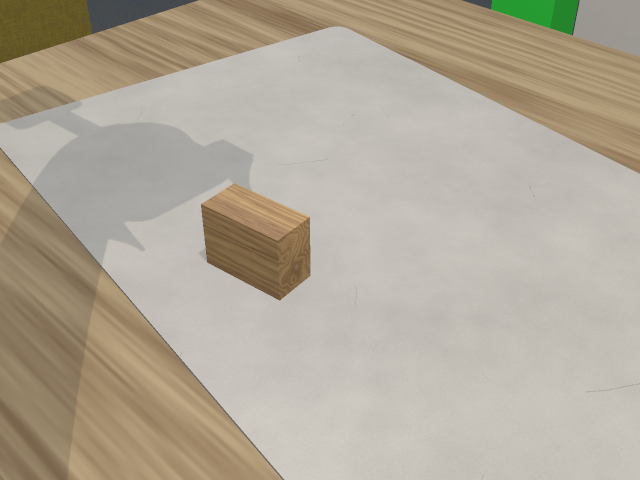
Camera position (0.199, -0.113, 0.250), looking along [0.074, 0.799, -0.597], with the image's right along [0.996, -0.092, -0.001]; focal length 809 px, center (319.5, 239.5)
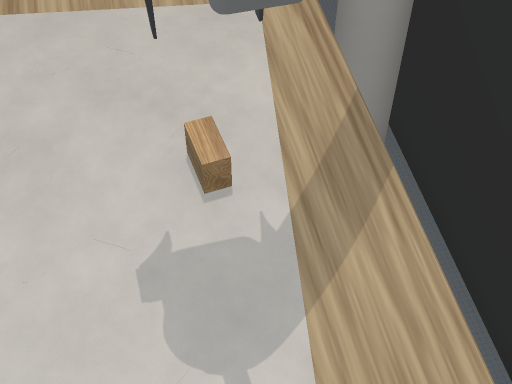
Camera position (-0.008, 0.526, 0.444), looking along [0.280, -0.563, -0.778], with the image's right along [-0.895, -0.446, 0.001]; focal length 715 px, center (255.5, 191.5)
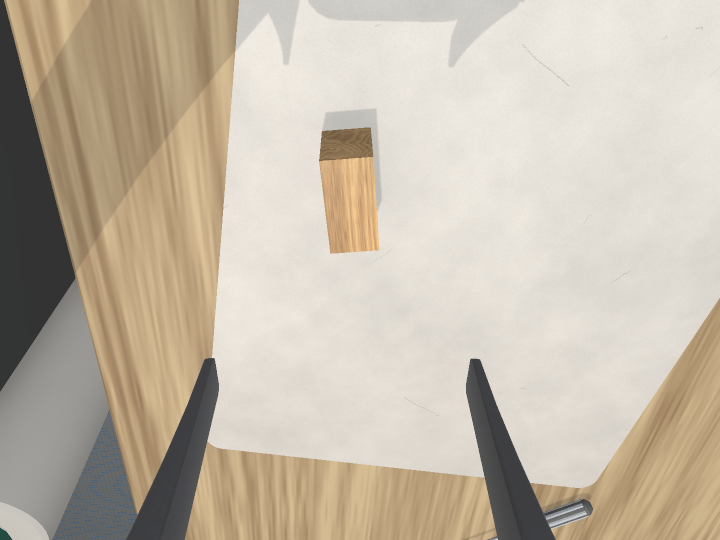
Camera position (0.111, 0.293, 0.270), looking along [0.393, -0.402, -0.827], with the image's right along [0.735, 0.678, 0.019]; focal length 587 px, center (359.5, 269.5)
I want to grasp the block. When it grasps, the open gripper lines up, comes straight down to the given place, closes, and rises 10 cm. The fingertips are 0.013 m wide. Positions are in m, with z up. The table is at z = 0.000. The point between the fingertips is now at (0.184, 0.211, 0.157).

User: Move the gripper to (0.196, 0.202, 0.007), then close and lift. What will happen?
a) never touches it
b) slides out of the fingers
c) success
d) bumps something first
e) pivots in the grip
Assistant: c

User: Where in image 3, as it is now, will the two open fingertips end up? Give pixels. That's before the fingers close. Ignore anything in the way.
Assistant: (284, 176) and (419, 177)

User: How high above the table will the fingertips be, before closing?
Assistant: 0.007 m
